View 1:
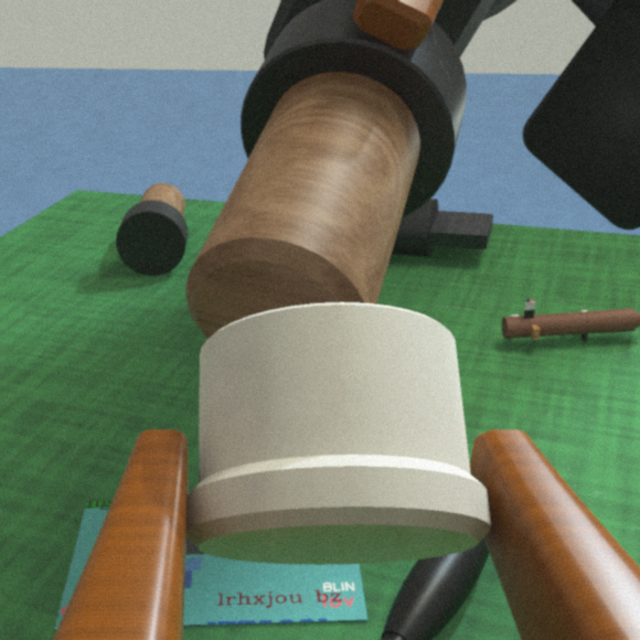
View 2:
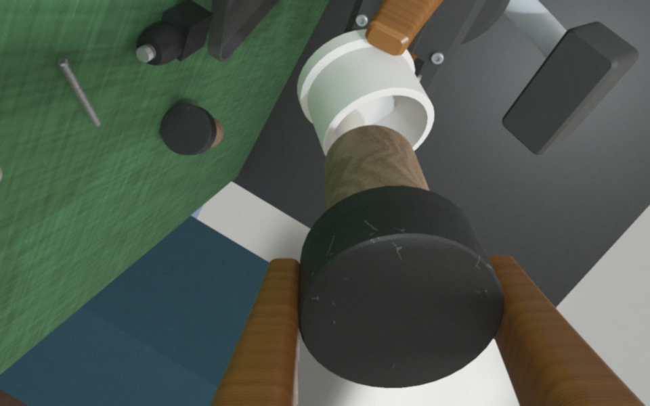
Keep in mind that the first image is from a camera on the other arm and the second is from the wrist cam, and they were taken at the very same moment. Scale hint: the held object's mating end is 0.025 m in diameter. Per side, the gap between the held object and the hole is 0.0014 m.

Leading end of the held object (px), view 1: (270, 322)
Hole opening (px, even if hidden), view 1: (325, 352)
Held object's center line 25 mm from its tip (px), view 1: (315, 209)
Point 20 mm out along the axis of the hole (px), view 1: (317, 214)
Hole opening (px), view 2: (379, 134)
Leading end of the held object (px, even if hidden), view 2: (369, 164)
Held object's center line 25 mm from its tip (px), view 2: (379, 213)
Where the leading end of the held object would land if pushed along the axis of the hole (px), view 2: (363, 151)
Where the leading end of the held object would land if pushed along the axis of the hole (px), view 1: (271, 359)
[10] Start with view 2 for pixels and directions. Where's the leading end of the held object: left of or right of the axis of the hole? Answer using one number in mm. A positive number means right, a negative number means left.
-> -5.8
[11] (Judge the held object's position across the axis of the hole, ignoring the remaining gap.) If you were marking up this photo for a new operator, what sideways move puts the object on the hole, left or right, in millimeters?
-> Right, 5.8 mm
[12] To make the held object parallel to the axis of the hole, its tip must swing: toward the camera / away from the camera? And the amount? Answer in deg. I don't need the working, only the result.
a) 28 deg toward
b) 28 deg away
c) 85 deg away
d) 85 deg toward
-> a
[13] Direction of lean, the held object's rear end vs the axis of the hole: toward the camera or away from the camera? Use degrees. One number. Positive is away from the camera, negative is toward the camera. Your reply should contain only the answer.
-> -28
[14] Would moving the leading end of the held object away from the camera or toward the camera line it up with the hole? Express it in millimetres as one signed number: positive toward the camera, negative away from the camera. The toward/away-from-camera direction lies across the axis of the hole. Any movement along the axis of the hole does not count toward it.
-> 3.8
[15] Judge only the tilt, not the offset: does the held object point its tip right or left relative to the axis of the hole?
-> Right
